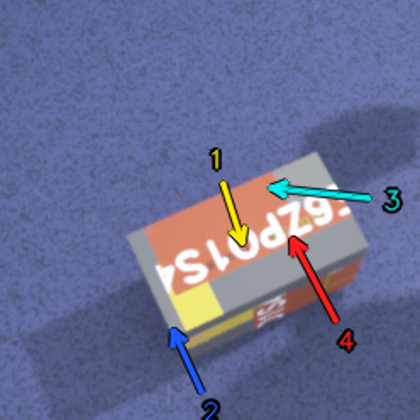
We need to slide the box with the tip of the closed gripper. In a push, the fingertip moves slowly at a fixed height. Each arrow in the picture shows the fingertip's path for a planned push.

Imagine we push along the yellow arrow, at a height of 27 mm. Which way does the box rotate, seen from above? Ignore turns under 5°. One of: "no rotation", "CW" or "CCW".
no rotation
